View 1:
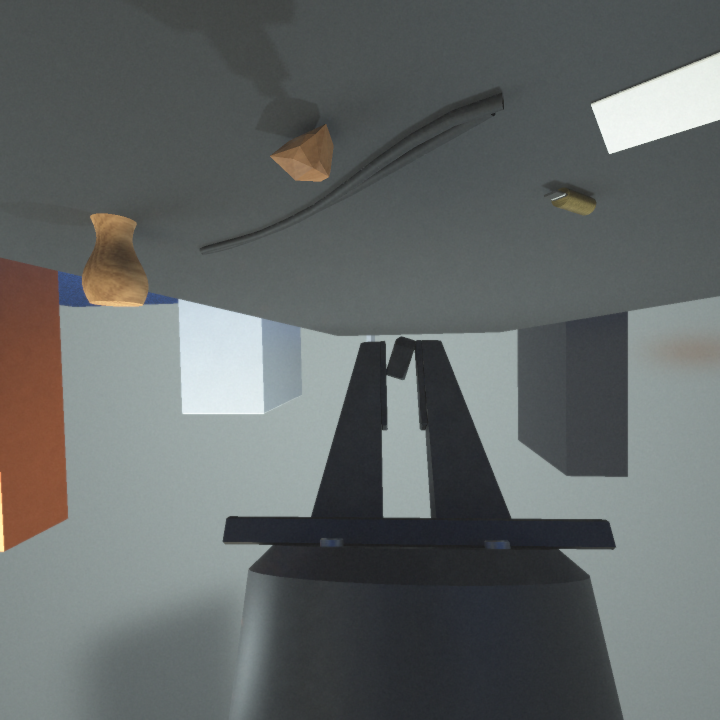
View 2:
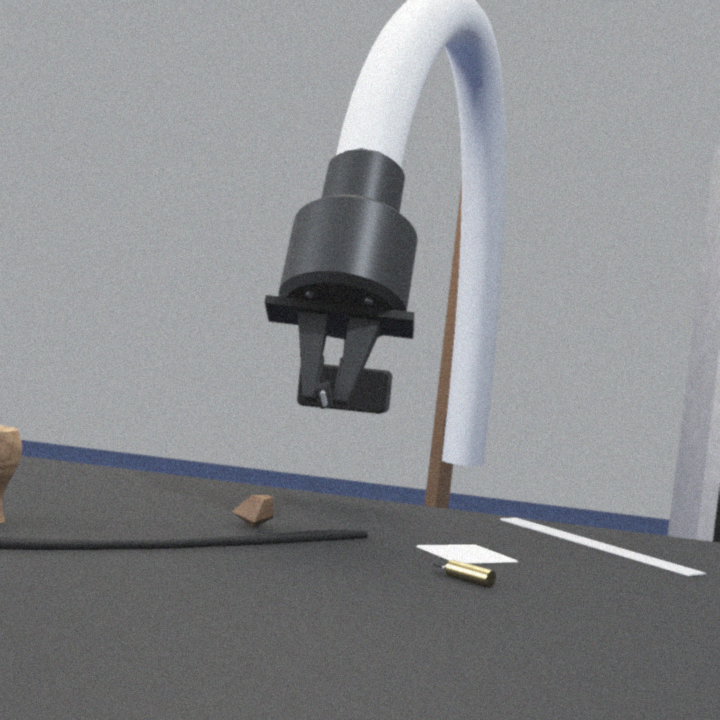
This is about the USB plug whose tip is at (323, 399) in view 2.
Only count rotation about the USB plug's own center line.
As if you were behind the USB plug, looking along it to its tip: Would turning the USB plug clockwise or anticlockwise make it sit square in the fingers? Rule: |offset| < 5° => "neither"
Anticlockwise

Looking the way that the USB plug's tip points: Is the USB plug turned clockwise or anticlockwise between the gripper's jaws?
Clockwise

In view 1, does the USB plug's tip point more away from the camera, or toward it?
Away

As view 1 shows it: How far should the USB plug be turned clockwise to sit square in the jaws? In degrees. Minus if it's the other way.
-18.4
